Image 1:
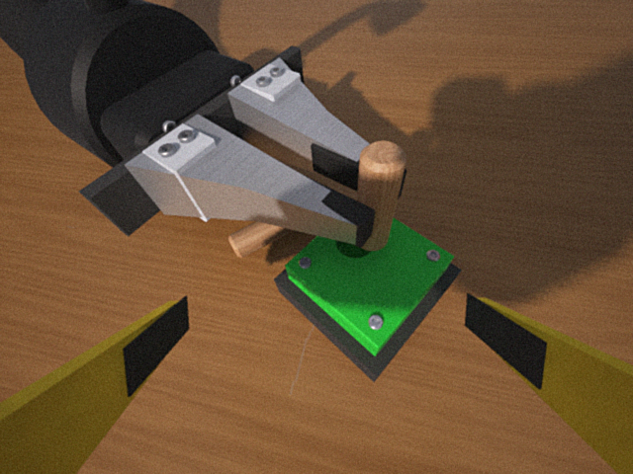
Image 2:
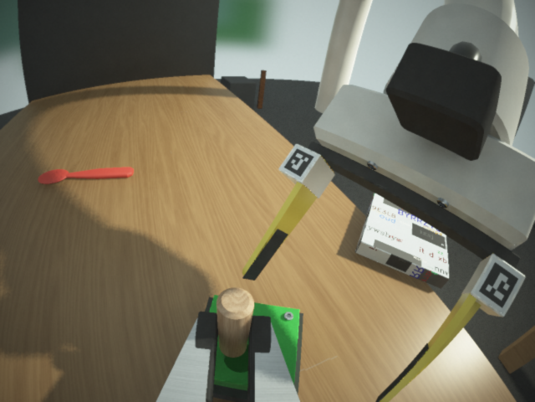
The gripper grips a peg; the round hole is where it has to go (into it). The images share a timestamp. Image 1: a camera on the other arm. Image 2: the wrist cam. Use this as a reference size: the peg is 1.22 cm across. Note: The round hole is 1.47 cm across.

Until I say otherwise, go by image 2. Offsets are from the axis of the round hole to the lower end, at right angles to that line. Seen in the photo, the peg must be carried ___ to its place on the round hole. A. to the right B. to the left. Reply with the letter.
A
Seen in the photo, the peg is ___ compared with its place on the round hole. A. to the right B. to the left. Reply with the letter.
B
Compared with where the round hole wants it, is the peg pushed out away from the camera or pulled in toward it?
Pushed out
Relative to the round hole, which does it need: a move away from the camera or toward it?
toward
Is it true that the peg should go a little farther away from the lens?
No
